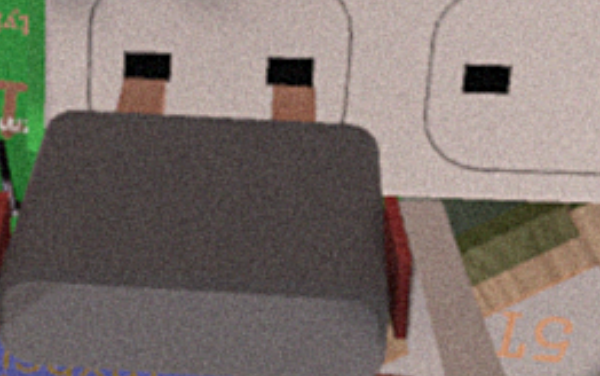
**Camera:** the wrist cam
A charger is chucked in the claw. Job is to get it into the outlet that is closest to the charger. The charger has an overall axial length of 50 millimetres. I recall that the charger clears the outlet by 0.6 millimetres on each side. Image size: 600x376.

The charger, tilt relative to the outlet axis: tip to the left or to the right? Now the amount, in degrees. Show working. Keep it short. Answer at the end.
Tip at (219, 93)
50 mm back along its center line: (189, 330)
If it were straight, that would be at (223, 298)
The difference has a component of 35.6 px to the left
At about 8.7 px/mm, that's 35.6 / 8.7 = 4.1 mm
Its tail end leans asin(4.1 / 50) = 5° that way, so its tip points to the right
Final answer: Right, 5°
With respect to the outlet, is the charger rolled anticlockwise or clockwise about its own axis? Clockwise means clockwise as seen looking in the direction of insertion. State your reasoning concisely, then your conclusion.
Across its tip, its midline runs from (124, 88) to (315, 97)
Matched to the outlet, that would run from (123, 85) to (315, 100)
So it's rolled about 2° anticlockwise
Final answer: Anticlockwise
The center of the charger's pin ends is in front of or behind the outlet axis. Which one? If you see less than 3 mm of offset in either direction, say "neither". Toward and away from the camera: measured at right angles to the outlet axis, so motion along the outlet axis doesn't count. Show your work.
Tip at (219, 93), outlet at (218, 69)
Gap along the axis ≈ 9.8 mm
Pushed straight in, it lands at (218, 63)
Its miss has a component of 6.3 px toward the viewer
Scale that way ≈ 5.86 px/mm
Offset = 6.3 / 5.86 = 1.1 mm
Final answer: neither
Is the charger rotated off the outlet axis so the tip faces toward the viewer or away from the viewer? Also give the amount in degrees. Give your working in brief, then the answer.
Tip at (219, 93)
50 mm back along its center line: (189, 330)
If it were straight, that would be at (223, 298)
The difference has a component of 33.9 px away from the viewer
At about 7.33 px/mm, that's 33.9 / 7.33 = 4.6 mm
Its tail end leans asin(4.6 / 50) = 5° that way, so its tip points toward the viewer
Final answer: Toward, 5°
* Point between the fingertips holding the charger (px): (196, 229)
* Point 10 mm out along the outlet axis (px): (219, 100)
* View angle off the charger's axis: 33°
